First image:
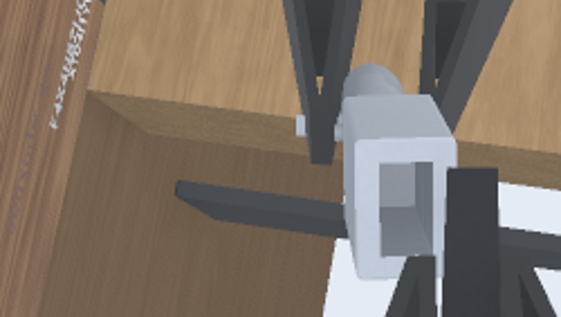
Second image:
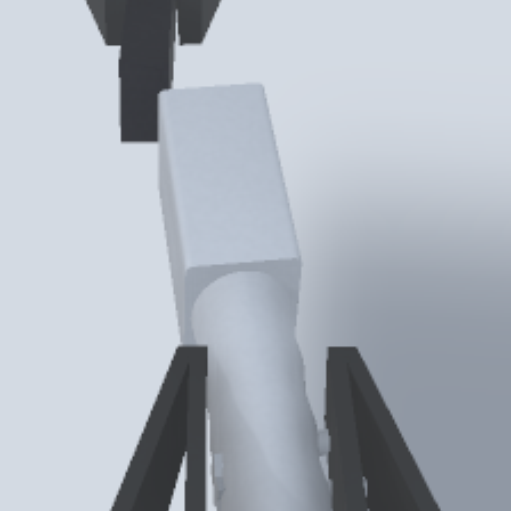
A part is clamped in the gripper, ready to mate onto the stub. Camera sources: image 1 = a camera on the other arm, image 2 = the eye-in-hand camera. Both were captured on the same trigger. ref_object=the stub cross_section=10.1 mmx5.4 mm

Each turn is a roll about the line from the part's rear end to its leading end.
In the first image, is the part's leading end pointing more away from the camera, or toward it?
Toward
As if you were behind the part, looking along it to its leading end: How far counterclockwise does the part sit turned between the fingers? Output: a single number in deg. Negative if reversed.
-1
